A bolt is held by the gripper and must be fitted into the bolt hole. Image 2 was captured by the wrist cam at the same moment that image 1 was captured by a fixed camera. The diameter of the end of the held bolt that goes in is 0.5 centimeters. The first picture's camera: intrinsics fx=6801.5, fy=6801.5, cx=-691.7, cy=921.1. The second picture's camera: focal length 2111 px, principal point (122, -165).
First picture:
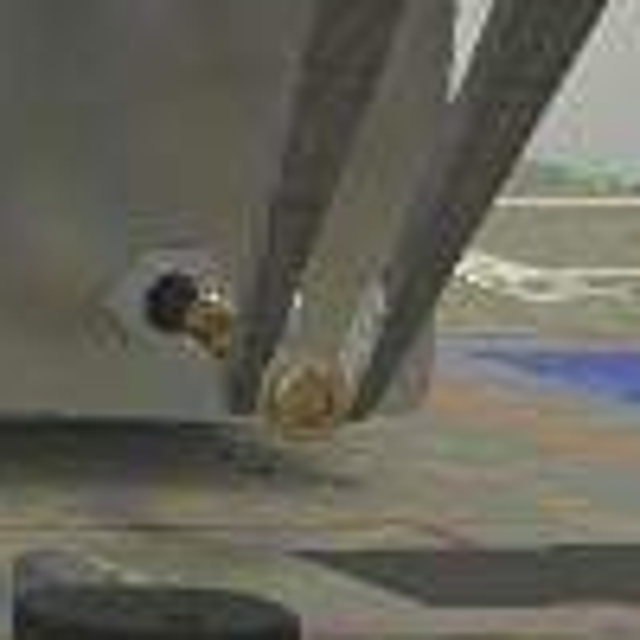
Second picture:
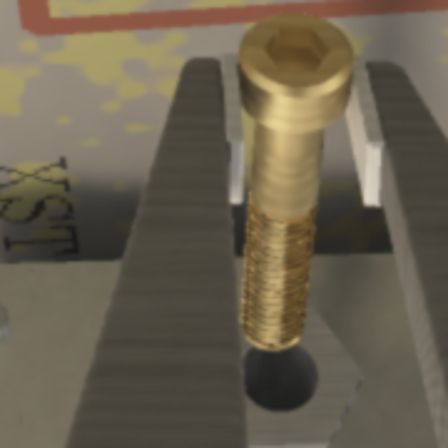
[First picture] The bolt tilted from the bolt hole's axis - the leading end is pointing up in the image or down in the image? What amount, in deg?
Up, 8°

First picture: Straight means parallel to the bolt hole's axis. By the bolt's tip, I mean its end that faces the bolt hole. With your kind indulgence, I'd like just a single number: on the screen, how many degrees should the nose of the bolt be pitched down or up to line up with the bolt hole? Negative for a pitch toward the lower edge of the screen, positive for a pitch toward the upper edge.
-8°

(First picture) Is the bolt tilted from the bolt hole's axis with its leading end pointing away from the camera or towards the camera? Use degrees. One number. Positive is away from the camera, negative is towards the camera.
-3

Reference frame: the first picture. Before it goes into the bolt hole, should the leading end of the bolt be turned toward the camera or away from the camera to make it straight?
away

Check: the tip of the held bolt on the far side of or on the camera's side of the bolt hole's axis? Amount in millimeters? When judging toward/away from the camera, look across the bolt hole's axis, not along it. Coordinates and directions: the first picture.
Far side, 1.1 mm

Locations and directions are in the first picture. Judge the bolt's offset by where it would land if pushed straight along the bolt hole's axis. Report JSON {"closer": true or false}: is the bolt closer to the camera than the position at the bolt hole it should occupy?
{"closer": false}
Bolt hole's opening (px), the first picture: (173, 304)
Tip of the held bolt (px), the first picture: (208, 317)
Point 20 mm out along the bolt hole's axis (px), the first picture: (242, 330)
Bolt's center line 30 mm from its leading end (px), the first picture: (311, 404)
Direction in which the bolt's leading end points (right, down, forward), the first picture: [-0.21, -0.36, 0.91]
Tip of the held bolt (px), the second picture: (272, 325)
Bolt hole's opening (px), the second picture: (278, 375)
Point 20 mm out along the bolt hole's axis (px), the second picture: (297, 247)
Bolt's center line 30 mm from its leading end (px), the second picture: (296, 54)
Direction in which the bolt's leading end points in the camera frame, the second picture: [-0.01, 0.76, 0.66]
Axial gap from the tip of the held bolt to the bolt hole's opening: 7.6 mm
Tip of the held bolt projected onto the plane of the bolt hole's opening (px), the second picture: (265, 371)
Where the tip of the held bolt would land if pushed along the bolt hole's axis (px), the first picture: (182, 308)

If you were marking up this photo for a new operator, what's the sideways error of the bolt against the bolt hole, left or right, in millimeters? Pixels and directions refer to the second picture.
Left, 1.1 mm

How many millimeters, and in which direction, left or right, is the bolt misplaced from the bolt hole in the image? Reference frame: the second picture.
1.1 mm, left
